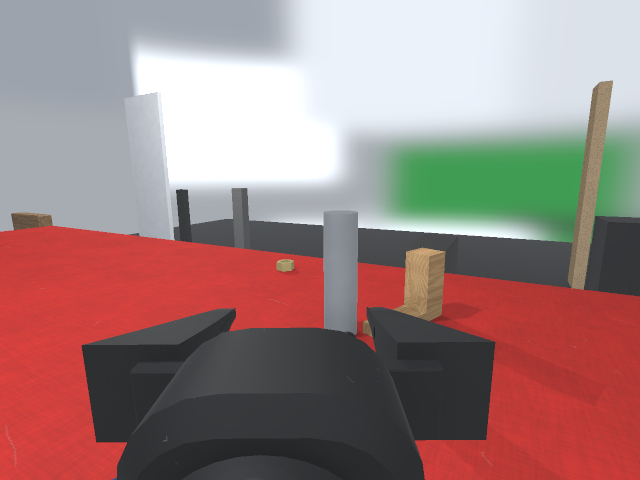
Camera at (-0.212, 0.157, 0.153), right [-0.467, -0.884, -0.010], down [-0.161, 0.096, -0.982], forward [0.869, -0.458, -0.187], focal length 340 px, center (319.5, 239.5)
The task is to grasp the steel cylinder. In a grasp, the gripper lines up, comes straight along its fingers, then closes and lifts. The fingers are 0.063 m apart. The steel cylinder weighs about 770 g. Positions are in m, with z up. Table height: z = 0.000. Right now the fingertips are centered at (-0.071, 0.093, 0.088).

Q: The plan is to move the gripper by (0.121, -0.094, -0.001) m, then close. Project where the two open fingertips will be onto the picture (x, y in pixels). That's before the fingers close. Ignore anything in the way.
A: (304, 248) and (373, 247)

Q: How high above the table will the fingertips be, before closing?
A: 0.087 m

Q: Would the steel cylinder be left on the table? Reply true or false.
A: true

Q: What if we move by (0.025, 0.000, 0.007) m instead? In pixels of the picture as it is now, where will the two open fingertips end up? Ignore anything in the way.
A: (223, 284) and (339, 283)

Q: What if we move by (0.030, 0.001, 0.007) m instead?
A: (220, 282) and (333, 281)

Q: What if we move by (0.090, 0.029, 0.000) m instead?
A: (159, 274) and (252, 273)

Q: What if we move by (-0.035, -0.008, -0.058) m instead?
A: (281, 462) and (426, 461)
